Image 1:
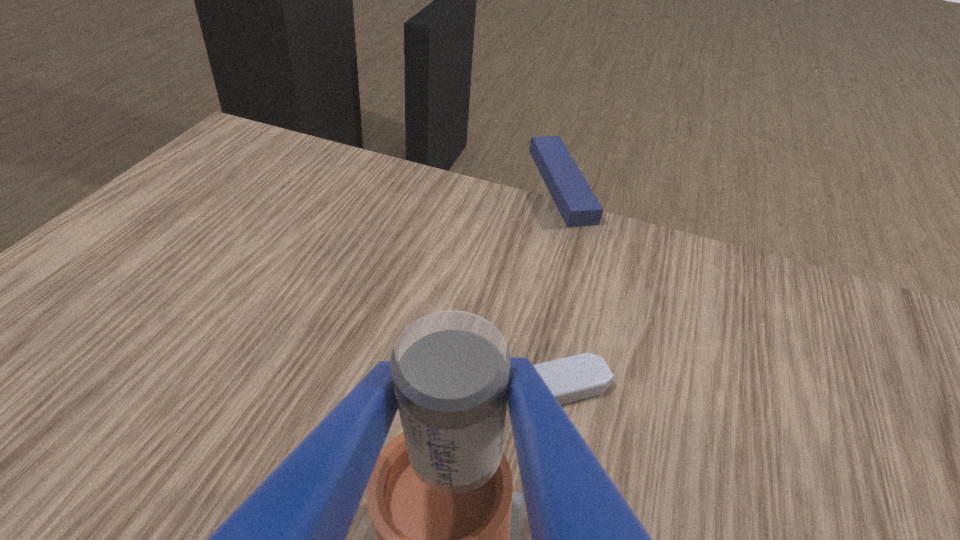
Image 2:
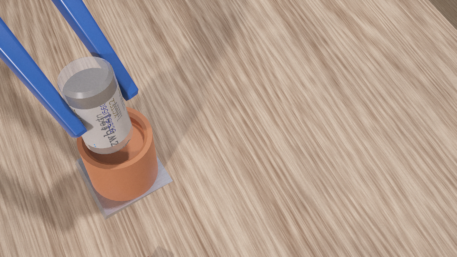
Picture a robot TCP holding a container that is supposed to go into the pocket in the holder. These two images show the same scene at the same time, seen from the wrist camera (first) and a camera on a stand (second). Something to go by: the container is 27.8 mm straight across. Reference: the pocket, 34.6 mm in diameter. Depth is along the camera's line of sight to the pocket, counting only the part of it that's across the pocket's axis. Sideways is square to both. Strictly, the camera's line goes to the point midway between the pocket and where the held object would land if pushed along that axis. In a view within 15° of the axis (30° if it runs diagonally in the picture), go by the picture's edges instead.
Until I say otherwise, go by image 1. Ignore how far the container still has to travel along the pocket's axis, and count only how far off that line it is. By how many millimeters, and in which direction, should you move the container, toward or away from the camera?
3.8 mm toward the camera

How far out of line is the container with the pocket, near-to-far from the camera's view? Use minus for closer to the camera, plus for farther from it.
+3.8 mm

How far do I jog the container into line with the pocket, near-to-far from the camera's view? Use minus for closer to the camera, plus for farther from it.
-3.8 mm

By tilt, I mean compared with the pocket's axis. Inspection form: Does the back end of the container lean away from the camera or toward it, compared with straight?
The back end leans 6° toward the camera.

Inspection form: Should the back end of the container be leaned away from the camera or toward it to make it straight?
The back end should be leaned 6° away from the camera.

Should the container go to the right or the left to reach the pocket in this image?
The left

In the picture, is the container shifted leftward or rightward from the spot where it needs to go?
It's shifted rightward.

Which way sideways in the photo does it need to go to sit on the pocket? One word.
left
